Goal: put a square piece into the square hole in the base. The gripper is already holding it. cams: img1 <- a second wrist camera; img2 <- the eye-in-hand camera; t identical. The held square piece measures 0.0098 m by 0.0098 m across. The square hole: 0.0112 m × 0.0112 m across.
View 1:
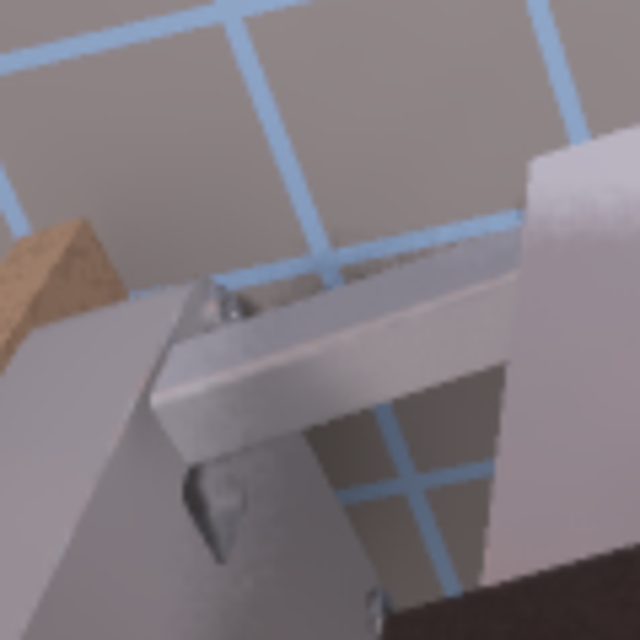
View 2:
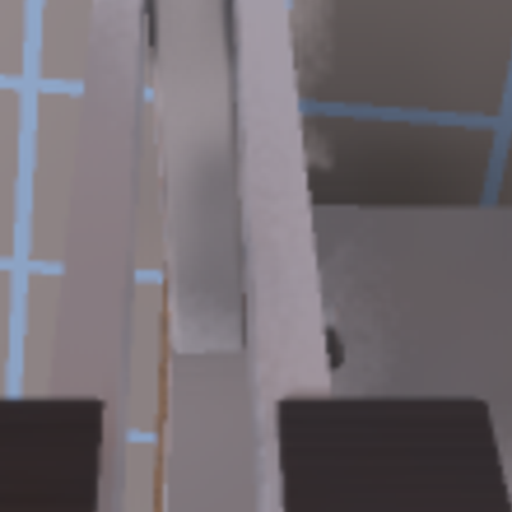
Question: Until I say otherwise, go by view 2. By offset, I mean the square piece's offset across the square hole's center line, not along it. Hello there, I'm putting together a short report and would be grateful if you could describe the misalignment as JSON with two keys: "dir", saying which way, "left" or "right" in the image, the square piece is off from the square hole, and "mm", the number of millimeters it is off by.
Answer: {"dir": "left", "mm": 12.0}
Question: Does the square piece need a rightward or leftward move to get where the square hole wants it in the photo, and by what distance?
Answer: Rightward, 12.0 mm
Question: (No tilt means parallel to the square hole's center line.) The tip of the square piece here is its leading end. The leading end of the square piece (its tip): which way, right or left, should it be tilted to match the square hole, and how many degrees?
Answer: Left, 3°
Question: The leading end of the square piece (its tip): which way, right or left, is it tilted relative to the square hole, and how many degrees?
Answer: Right, 3°
